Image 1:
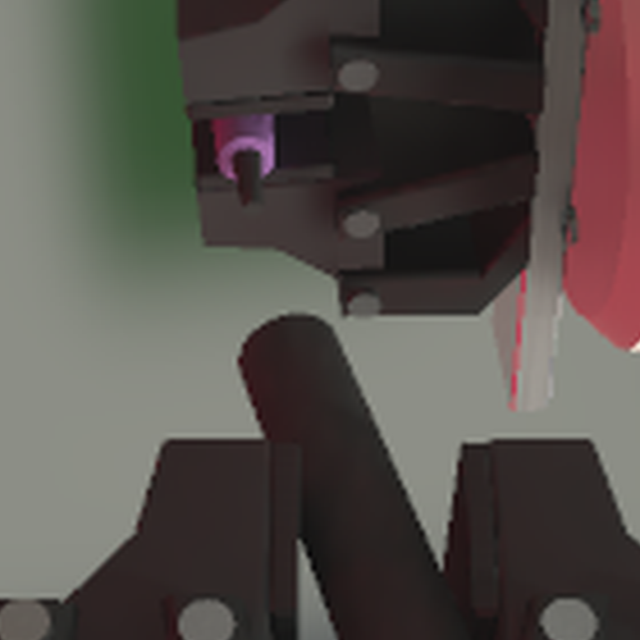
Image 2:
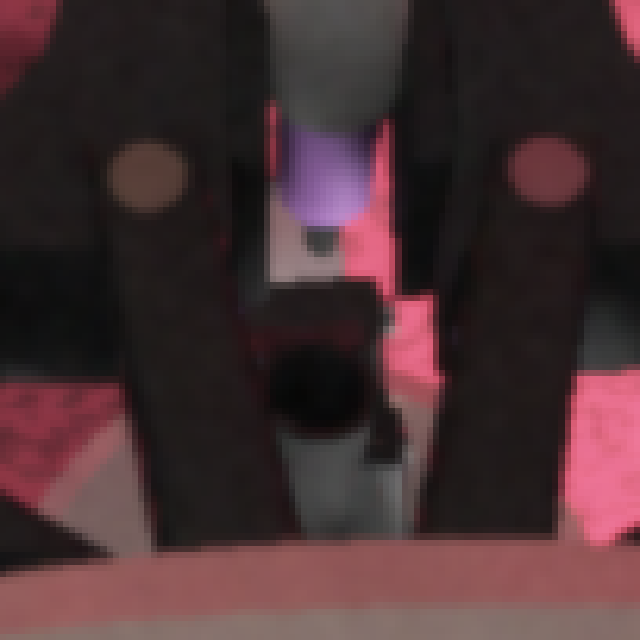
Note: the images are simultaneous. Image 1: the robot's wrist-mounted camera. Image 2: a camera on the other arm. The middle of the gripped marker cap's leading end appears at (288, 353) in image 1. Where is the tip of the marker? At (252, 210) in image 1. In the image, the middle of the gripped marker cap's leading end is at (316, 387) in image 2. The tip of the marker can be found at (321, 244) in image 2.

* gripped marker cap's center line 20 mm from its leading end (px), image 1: (339, 480)
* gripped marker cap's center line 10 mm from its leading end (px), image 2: (301, 447)
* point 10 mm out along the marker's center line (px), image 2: (317, 301)
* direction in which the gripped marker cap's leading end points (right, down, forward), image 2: [0.10, -0.71, -0.70]
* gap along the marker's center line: 23 mm
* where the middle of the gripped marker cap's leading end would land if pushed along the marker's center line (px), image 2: (325, 266)
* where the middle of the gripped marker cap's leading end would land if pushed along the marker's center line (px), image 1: (268, 210)
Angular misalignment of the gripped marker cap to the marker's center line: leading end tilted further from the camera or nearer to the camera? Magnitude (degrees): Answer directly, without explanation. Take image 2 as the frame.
10° further
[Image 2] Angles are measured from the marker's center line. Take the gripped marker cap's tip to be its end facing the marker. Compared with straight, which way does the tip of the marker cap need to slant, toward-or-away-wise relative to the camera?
Toward the camera
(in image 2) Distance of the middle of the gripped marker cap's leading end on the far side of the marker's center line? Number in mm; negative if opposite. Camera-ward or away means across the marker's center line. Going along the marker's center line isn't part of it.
-2
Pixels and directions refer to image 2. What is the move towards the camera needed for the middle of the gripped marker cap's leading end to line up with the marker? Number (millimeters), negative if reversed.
-2
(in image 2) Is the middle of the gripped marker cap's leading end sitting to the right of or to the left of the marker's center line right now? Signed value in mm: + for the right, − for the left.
0
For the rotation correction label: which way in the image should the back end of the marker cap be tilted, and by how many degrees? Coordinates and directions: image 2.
Right, 6°
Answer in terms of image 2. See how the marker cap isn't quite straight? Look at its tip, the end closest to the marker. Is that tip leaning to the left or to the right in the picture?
Right
